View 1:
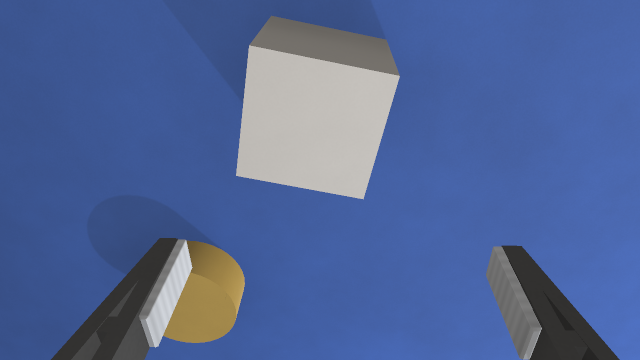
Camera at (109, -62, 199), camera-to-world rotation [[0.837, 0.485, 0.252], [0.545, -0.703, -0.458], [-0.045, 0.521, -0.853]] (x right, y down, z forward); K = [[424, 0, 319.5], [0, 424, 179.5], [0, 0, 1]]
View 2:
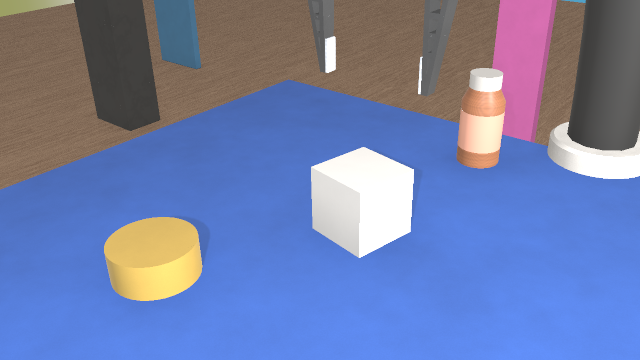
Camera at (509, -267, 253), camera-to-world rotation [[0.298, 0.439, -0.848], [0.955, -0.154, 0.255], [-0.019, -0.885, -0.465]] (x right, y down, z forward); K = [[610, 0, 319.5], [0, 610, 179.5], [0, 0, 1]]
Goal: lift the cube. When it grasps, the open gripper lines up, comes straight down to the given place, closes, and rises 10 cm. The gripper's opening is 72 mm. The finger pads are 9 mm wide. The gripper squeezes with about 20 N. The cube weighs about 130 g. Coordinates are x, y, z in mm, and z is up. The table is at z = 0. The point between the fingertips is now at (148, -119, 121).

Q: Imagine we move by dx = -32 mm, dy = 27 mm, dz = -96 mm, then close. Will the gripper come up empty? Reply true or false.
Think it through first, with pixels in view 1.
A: Open fingertips: (218, 9) and (404, 9)
Their height above the table: 25 mm
Way in: clear.
Between the pads: nothing. They close 2 mm to the side of it.
Answer: true

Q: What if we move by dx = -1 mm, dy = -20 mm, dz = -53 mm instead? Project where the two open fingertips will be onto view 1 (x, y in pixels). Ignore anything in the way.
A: (209, 189) and (404, 192)
